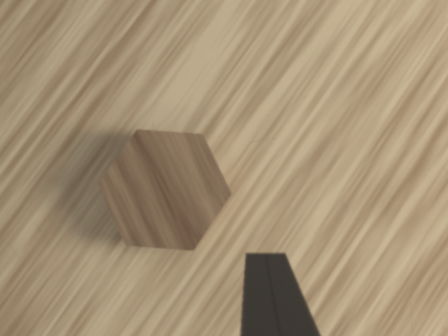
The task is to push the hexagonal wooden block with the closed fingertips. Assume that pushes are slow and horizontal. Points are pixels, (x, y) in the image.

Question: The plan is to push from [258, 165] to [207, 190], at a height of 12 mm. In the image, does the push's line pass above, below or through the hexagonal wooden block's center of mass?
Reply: Below it

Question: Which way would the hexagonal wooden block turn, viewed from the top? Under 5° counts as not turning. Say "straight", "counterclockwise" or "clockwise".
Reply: clockwise
